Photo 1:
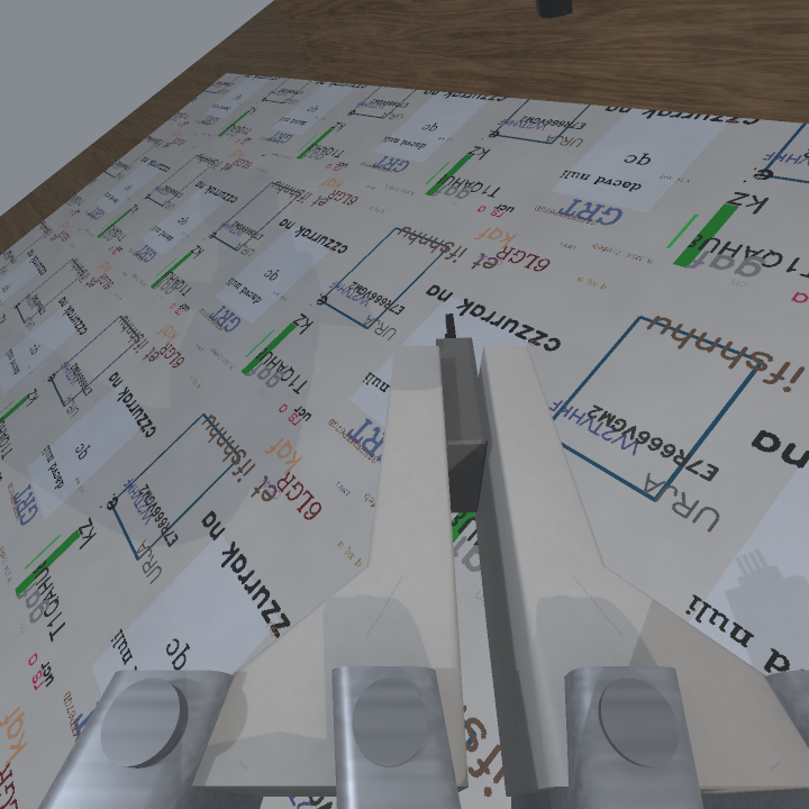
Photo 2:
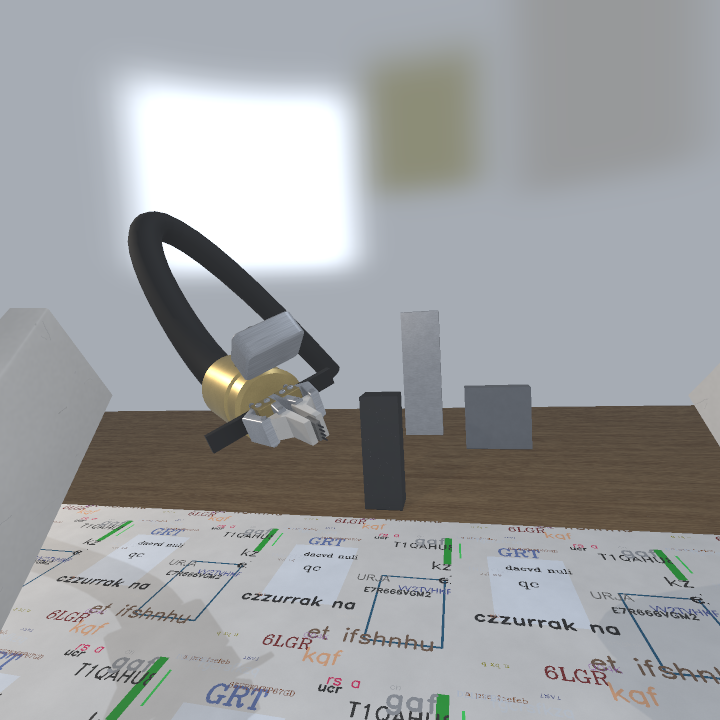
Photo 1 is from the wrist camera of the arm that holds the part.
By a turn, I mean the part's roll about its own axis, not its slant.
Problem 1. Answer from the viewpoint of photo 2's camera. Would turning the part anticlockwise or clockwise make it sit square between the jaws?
Anticlockwise

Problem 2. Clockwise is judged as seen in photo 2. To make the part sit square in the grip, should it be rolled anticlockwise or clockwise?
Anticlockwise

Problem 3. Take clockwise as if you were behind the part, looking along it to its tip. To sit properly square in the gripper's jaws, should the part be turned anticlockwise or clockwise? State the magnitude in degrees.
Clockwise, 2.4°
